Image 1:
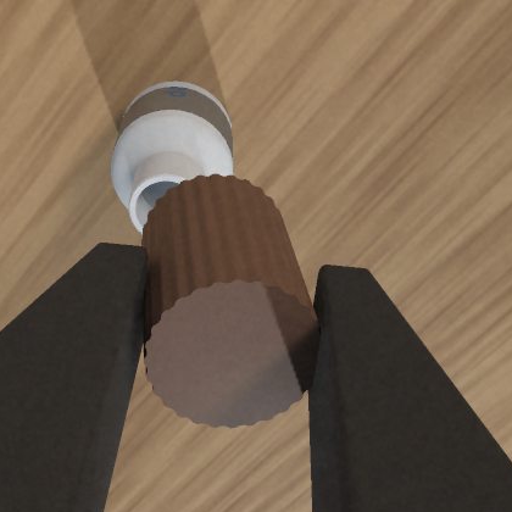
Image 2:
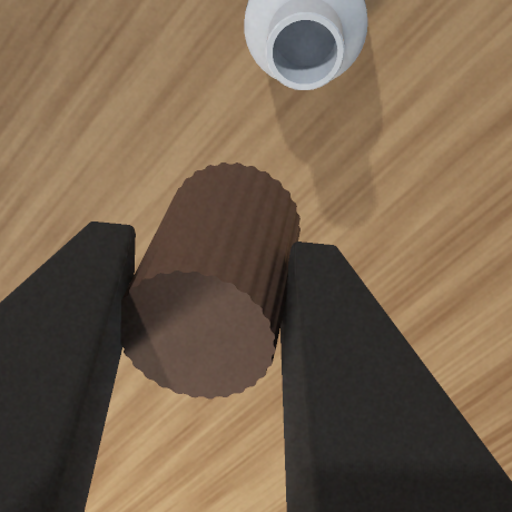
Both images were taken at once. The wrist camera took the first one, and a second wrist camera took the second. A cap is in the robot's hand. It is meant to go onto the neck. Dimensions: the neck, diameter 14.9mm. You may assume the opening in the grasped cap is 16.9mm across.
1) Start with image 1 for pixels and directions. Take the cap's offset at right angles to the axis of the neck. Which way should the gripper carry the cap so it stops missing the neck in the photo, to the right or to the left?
It should carry it to the left.
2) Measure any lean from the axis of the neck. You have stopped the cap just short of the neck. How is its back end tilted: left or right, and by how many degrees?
Right, 5.2°
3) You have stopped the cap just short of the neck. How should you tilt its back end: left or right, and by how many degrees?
Left, 5.2°
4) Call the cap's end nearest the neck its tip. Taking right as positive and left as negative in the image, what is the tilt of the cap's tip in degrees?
-5.2°
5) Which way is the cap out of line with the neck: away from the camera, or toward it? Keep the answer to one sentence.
It is out of line toward the camera.
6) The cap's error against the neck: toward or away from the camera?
Toward
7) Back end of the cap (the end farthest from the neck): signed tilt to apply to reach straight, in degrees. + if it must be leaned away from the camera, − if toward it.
1.6°
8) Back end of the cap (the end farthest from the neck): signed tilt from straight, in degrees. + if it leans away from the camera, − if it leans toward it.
-1.6°
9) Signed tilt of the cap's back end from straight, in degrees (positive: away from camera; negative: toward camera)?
-1.6°
